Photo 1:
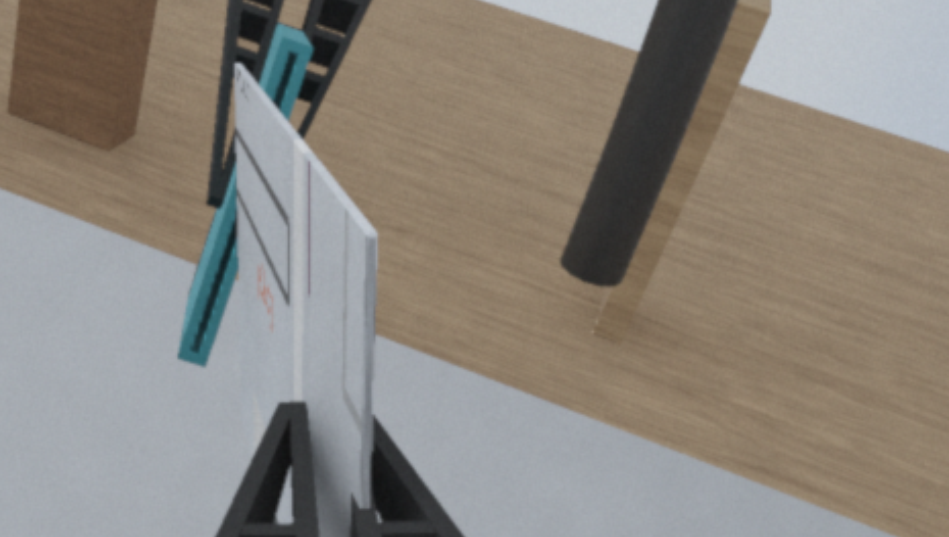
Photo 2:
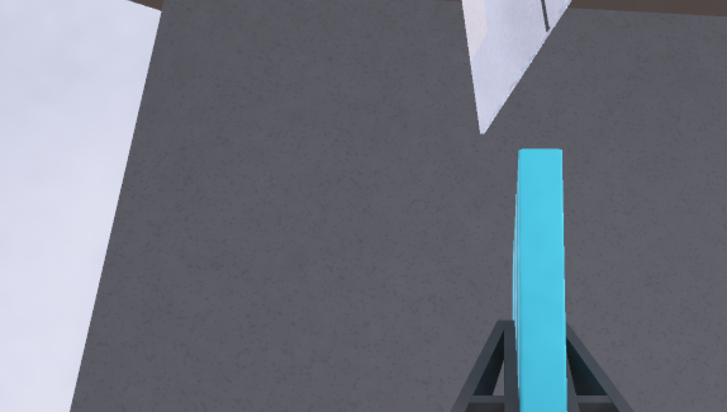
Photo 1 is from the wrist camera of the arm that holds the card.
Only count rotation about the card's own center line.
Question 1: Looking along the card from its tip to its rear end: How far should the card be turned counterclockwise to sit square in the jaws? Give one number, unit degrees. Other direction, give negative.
0
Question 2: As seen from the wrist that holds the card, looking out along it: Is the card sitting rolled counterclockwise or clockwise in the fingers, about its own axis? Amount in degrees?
0°
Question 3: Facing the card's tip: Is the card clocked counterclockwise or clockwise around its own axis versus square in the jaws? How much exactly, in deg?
0°
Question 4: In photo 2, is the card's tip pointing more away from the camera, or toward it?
Toward
